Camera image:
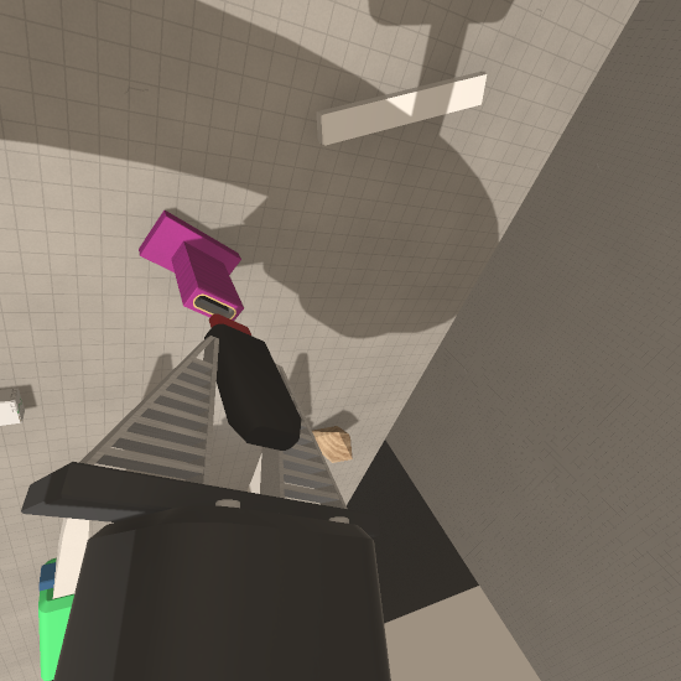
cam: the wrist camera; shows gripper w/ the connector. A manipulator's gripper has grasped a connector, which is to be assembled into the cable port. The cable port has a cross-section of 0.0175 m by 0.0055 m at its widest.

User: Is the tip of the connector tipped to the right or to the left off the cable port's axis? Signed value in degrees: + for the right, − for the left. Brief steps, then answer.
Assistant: Tip at (229, 324)
30 mm back along its center line: (252, 385)
If it were straight, that would be at (252, 385)
The difference has a component of 0.0 px to the right
At about 3.36 px/mm, that's 0.0 / 3.36 = 0.0 mm
Its back end leans asin(0.0 / 30) = 0° that way
Answer: 0
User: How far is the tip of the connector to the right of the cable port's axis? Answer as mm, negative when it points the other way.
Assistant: 2.8
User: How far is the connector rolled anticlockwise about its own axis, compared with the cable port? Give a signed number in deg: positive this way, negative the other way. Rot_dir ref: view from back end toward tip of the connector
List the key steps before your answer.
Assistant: Across its tip, its midline runs from (225, 329) to (233, 320)
Matched to the cable port, that would run from (225, 329) to (233, 320)
So it's rolled about 0°
Answer: 0
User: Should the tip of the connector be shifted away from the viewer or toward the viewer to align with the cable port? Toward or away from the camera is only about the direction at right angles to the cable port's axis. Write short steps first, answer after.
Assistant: Tip at (229, 324), cable port at (215, 307)
Gap along the axis ≈ 14.4 mm
Pushed straight in, it lands at (220, 302)
Its miss has a component of 3.1 px toward the viewer
Scale that way ≈ 2.08 px/mm
Offset = 3.1 / 2.08 = 1.5 mm
Answer: Away
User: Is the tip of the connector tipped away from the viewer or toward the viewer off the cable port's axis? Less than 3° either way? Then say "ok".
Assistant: ok
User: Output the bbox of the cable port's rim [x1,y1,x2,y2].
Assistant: [194, 295, 234, 318]
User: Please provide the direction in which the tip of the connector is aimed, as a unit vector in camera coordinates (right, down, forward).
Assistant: [-0.33, -0.58, 0.74]
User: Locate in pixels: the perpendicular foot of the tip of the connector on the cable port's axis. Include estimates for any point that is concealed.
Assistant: (223, 330)
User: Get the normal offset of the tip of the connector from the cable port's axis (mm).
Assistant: 3.2 mm
